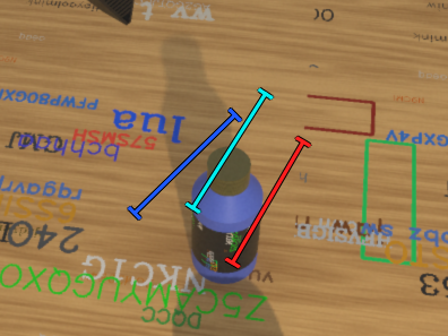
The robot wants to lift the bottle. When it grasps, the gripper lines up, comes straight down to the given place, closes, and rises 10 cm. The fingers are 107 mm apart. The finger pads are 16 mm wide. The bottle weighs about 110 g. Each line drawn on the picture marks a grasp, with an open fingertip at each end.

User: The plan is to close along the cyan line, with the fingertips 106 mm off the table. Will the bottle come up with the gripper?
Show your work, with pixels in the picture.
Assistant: Open fingertips: (192, 207) and (265, 93)
Way in: clear.
The fingers overlap it by 4 mm from their tips.
Width at the pads: 27 mm
Once gripped, the pads press on it head-on.
Weight: about 110 g
Center of mass: (226, 219), 6 mm horizontally from the middle of where it's gripped
The pads can hold that.
Answer: Yes
